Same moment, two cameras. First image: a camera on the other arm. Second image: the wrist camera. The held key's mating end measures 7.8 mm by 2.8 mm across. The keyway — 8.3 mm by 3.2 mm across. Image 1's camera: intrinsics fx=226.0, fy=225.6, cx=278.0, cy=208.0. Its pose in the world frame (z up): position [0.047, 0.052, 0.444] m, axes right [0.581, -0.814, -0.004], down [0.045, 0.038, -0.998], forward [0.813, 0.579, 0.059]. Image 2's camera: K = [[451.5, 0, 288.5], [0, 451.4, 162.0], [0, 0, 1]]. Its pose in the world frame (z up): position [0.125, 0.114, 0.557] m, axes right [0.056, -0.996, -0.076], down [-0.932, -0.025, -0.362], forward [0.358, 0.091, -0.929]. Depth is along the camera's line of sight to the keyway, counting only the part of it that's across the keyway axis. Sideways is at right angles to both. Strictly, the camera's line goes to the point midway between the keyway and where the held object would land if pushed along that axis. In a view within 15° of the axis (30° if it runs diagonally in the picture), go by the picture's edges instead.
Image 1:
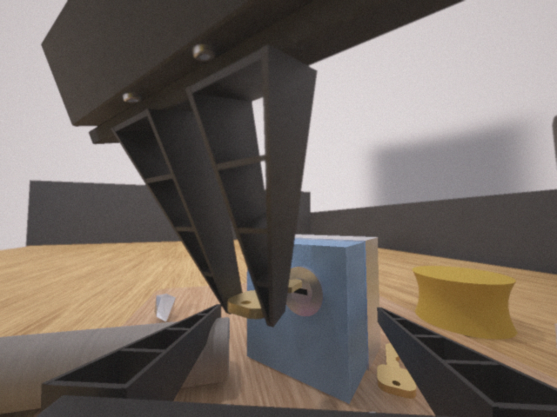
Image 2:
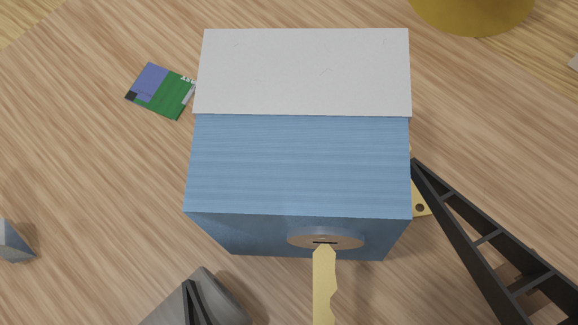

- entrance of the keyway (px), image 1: (300, 291)
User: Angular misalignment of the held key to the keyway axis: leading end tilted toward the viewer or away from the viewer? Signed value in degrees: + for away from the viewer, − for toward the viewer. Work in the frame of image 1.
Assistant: +2
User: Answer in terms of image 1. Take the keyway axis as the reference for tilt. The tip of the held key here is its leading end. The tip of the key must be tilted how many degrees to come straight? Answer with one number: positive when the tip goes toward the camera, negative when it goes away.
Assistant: +2°
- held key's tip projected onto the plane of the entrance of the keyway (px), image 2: (324, 239)
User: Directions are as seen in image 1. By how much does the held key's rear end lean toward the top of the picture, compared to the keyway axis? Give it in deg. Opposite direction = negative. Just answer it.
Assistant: -1
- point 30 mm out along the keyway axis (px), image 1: (265, 308)
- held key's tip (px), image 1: (298, 282)
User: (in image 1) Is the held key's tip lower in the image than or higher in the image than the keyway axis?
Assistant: higher
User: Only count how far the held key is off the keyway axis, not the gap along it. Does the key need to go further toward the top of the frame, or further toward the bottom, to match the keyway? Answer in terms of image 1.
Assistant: Further toward the bottom
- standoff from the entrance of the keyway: 2 mm
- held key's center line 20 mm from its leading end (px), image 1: (278, 291)
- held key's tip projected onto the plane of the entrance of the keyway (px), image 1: (300, 281)
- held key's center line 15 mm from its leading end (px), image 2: (325, 292)
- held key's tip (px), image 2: (324, 244)
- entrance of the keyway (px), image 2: (325, 242)
